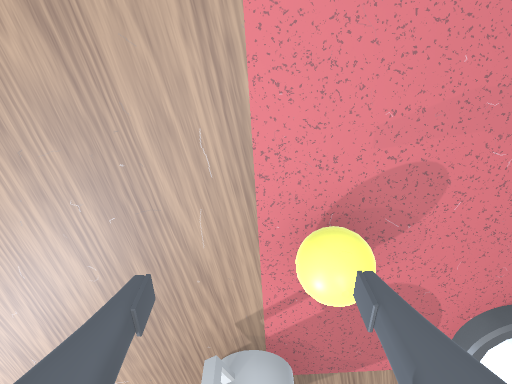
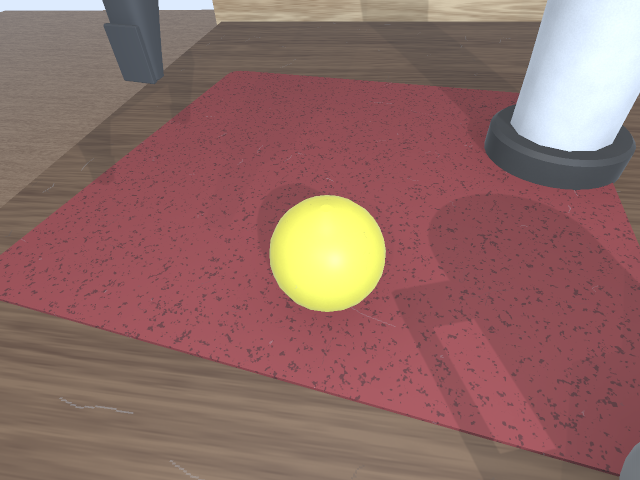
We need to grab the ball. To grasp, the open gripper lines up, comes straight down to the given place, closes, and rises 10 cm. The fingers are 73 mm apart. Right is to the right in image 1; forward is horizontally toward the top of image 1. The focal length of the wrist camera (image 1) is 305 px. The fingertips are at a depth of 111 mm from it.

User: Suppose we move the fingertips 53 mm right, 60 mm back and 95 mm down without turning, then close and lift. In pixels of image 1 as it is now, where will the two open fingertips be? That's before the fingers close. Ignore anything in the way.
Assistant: (275, 256) and (374, 254)

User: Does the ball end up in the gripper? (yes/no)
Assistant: yes

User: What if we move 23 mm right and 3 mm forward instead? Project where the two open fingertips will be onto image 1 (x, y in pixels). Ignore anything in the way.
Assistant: (216, 278) and (419, 274)

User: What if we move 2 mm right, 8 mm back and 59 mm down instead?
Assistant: (190, 220) and (323, 218)
